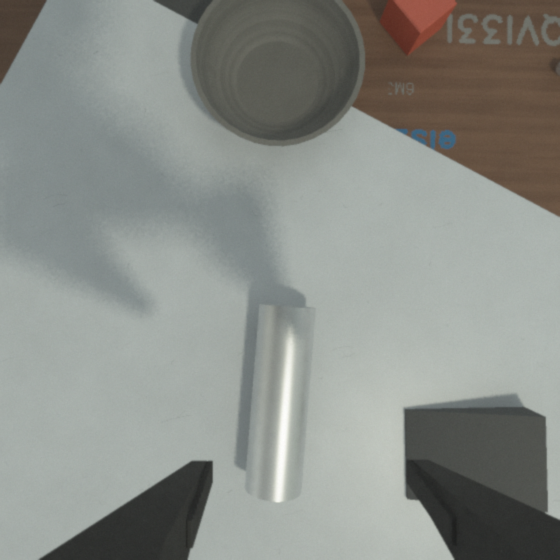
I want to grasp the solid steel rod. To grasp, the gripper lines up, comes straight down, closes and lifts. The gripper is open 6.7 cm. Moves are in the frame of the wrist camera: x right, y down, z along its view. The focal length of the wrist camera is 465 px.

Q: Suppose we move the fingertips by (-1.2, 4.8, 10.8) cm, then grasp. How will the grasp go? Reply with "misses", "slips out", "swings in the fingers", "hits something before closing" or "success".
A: swings in the fingers

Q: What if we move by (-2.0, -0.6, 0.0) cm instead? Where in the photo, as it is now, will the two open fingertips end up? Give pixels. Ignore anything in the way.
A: (155, 453) and (347, 452)
